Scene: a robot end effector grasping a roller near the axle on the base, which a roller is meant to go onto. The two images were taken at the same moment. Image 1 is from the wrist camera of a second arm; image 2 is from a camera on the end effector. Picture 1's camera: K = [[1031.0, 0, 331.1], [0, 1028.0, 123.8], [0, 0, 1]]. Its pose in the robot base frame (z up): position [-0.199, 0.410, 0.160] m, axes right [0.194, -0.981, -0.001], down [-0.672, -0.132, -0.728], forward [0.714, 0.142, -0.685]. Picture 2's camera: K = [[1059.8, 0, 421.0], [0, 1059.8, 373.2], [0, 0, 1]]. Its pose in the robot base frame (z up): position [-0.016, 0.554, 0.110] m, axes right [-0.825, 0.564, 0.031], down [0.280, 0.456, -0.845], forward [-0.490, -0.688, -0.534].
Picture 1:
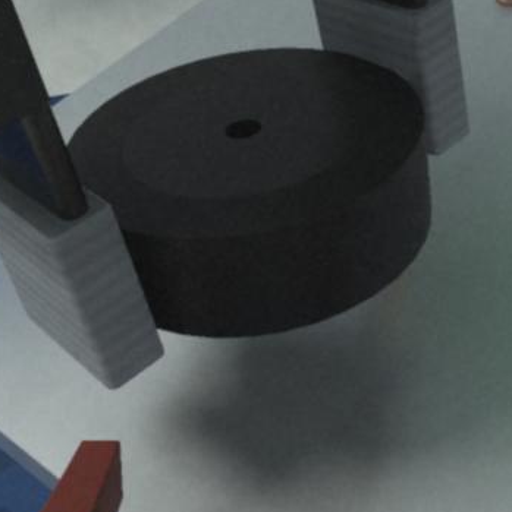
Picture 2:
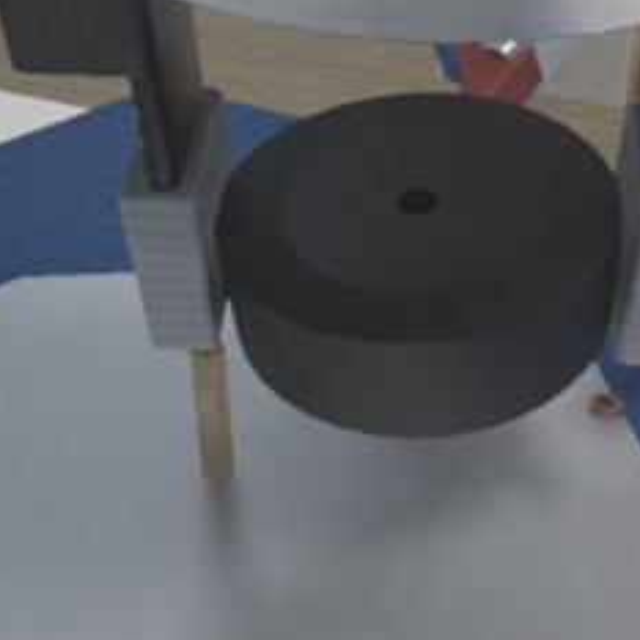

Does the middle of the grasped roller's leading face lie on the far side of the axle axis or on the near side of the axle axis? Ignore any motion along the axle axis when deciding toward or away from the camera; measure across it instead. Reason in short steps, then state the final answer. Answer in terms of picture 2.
Picture 2: leading end at (422, 299), axle at (207, 345)
Picture 1: leading end at (260, 224), axle at (402, 168)
Let g be the gap along the axis, d the offset away from picture 2's camera, and s the offset to the right in picture 2
s ≈ 32.2 mm
In picture 2 it looks 4.1 mm out along the axis: 0.86 g + 0.5 d - 0.06 s = 4.1
In picture 1 it looks -21.8 mm across the axis (right is positive): 0.83 d - 0.56 s = -21.8
Solving: g = 9.7 mm, d = -4.5 mm
Answer: near side
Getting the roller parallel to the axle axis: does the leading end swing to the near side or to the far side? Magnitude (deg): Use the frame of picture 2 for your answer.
near side, 13 degrees
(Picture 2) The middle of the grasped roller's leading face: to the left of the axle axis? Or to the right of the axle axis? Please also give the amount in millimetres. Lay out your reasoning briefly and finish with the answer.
Leading end at (422, 299), axle at (207, 345)
Gap along the axis ≈ 9.5 mm
Pushed straight on, it lands at (421, 355)
Its miss has a component of 213.6 px right
Scale that way ≈ 6.64 px/mm
Offset = 213.6 / 6.64 = 32.2 mm
Answer: right, 32.2 mm
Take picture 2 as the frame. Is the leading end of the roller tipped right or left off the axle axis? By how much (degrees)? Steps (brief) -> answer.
Leading end at (422, 299)
10 mm back along its center line: (419, 246)
If it were straight, that would be at (425, 237)
The difference has a component of 7.0 px left
At about 7.08 px/mm, that's 7.0 / 7.08 = 1.0 mm
Its back end leans asin(1.0 / 10) = 6° that way, so its leading end points right
Answer: right, 6 degrees
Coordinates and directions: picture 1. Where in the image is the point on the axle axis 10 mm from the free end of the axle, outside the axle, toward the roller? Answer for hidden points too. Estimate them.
(404, 128)
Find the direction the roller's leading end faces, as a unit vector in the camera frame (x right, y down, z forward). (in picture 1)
[0.11, 0.86, 0.50]
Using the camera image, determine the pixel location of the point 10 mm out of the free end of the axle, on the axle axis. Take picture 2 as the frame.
(201, 286)
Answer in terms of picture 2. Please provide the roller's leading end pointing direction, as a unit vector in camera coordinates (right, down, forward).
[0.05, 0.69, 0.72]
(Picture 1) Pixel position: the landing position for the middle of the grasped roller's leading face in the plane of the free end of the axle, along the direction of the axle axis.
(263, 262)
